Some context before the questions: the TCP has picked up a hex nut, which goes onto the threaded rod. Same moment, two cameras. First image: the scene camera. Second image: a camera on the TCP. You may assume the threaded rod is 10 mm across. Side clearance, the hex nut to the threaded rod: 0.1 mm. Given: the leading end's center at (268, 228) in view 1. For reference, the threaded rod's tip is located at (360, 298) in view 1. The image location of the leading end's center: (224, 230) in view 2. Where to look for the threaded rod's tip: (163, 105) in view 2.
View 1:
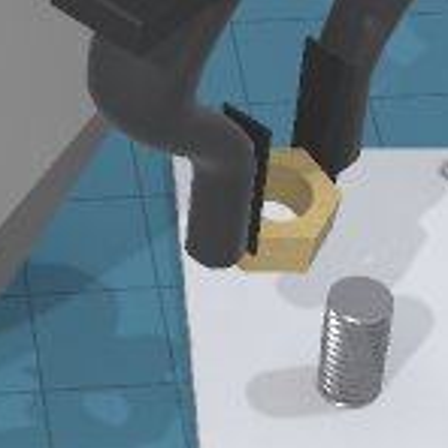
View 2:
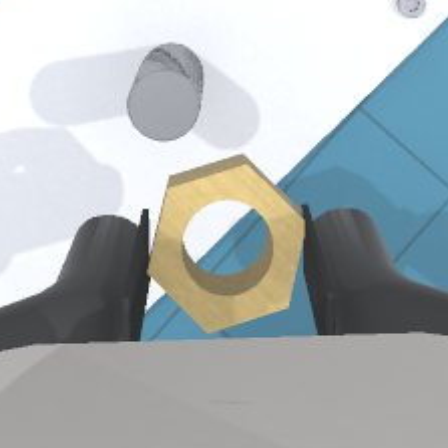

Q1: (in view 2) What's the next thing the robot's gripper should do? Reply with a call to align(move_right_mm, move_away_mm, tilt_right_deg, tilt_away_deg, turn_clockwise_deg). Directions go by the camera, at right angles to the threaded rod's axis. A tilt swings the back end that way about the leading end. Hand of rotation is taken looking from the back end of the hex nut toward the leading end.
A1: align(-9.4, -11.0, -1, 9, 0)
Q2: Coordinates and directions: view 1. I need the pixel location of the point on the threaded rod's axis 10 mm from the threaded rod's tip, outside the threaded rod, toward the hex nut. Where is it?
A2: (367, 249)
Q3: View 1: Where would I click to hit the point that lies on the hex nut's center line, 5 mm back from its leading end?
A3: (273, 207)
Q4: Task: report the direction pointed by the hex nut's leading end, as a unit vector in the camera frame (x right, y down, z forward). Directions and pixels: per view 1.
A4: [-0.16, 0.56, 0.81]
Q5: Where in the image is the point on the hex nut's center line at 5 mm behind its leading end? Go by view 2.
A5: (226, 240)
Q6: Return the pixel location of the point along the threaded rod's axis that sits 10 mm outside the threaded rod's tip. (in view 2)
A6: (158, 126)
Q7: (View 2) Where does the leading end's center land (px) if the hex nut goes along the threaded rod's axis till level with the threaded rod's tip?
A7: (224, 196)
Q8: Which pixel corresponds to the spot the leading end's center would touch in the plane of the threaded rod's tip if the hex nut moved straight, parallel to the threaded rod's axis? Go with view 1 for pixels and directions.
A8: (262, 285)
